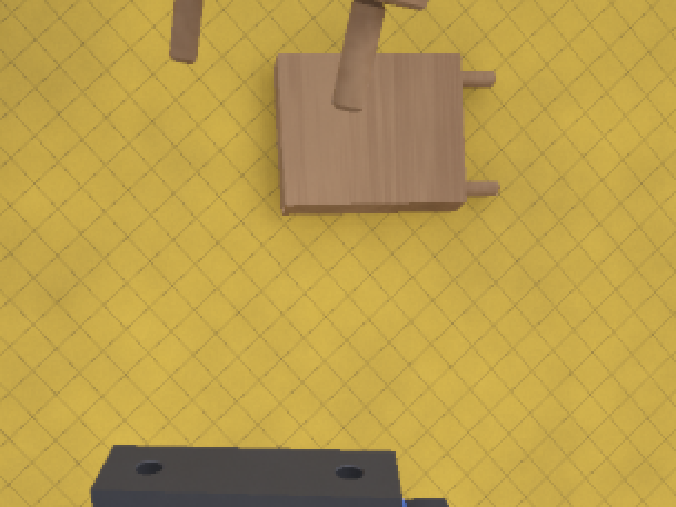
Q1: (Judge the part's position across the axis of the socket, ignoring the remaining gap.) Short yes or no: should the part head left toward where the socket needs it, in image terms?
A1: Yes
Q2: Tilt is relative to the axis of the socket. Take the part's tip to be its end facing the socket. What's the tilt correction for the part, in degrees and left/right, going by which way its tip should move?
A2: 11° right
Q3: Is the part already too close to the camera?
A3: No
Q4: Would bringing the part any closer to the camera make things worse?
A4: No
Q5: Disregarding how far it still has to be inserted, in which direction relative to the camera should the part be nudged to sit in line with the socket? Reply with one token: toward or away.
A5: toward
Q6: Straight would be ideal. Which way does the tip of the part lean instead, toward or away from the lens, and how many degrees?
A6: Away from the lens, 2°
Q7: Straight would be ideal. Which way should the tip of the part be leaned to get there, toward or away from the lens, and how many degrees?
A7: Toward the lens, 2°
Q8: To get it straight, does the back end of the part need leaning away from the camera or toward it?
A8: Away from the camera
